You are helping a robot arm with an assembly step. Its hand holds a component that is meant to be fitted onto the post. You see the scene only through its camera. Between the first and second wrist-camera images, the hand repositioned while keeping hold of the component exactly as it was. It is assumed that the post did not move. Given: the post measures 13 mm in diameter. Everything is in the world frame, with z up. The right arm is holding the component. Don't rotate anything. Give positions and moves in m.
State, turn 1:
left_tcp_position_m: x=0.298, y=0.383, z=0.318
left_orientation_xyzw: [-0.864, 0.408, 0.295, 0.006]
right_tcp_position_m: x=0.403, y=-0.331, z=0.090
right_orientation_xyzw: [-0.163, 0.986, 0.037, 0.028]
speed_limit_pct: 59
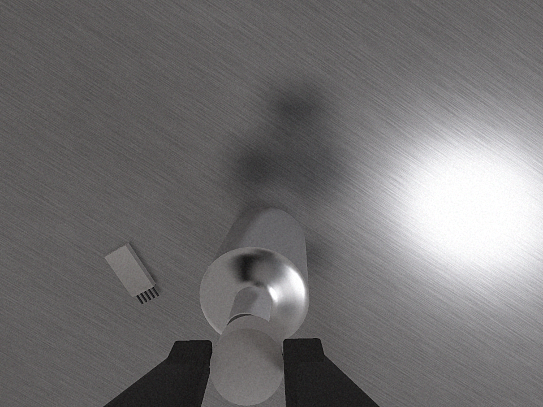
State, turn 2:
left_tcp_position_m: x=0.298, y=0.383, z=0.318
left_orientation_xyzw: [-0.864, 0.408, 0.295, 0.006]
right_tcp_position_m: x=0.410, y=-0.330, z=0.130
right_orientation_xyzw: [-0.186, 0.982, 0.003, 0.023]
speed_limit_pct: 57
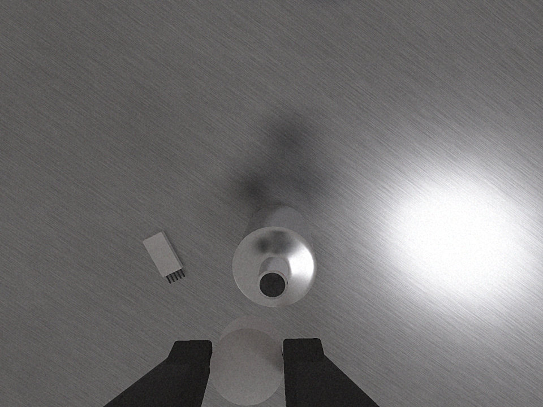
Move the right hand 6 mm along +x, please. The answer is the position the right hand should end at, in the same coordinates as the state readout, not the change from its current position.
x=0.416, y=-0.330, z=0.130
